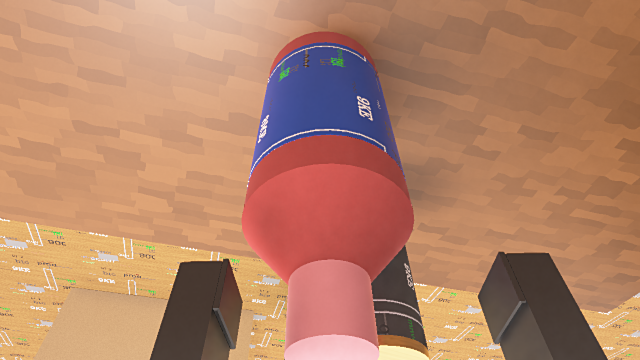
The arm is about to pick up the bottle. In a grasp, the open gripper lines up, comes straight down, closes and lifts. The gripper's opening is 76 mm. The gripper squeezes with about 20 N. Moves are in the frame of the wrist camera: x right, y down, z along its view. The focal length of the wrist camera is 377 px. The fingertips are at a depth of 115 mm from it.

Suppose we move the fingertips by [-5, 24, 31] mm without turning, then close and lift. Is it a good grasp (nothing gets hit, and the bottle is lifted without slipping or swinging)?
No.

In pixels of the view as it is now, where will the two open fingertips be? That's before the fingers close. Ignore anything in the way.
[240, 322] and [438, 318]

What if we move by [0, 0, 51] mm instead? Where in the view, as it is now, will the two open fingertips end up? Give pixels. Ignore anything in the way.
[262, 250] and [435, 245]

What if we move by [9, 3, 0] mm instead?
[267, 292] and [517, 286]

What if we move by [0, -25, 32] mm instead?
[254, 195] and [449, 189]

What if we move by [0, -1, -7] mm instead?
[231, 283] and [498, 276]

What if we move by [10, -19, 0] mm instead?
[270, 218] and [521, 211]

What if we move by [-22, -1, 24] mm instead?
[192, 260] and [398, 255]

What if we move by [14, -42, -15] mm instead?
[275, 139] and [562, 131]

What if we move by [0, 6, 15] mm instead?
[246, 287] and [467, 281]
